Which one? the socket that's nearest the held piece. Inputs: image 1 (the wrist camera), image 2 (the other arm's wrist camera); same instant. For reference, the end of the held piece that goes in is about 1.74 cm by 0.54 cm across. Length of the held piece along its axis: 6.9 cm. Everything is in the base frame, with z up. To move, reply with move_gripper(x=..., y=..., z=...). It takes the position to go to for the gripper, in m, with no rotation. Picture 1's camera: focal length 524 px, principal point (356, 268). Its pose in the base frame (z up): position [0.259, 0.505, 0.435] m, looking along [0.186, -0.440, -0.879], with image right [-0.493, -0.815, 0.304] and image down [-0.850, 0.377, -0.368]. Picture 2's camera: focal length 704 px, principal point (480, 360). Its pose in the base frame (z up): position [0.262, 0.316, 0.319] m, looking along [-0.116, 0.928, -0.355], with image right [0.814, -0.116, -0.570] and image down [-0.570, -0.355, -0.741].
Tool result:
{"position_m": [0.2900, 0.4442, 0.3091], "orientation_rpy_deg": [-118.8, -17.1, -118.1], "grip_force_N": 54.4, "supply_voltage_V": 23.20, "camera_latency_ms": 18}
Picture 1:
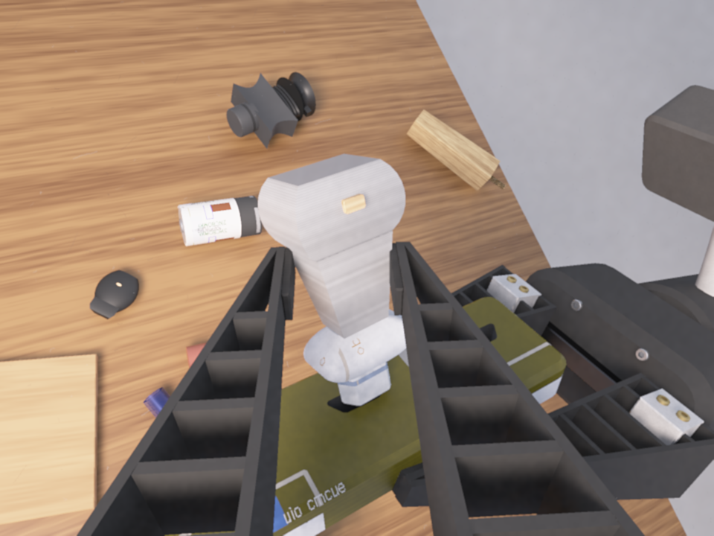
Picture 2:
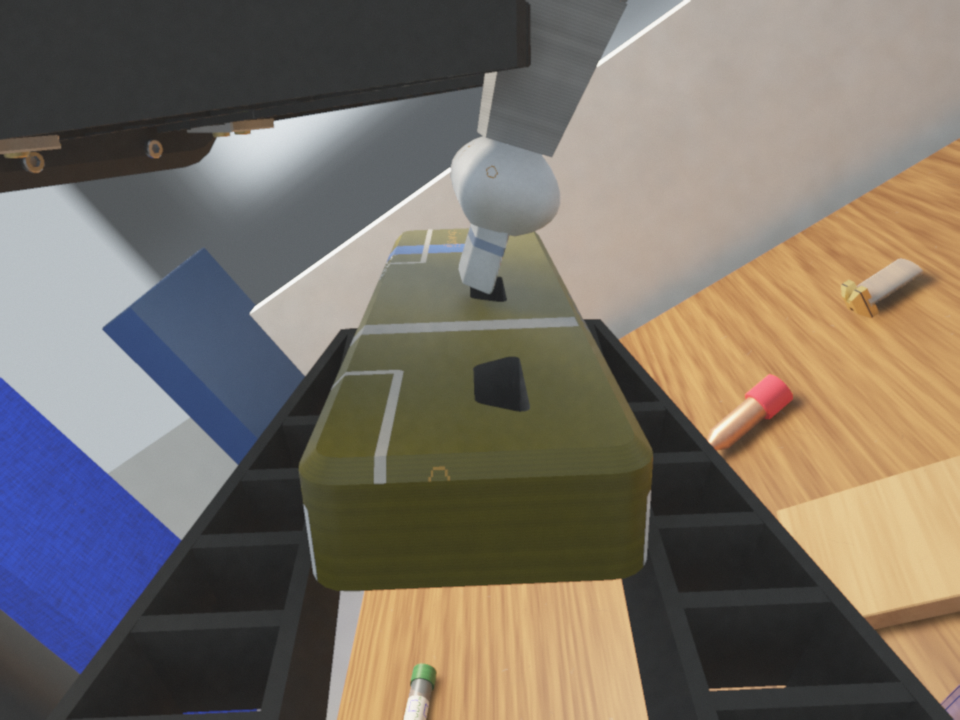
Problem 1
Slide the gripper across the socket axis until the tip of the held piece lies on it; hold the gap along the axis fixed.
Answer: move_gripper(x=0.2924, y=0.4468, z=0.3075)
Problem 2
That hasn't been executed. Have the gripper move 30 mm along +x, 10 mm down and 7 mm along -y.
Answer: move_gripper(x=0.3200, y=0.4372, z=0.2991)
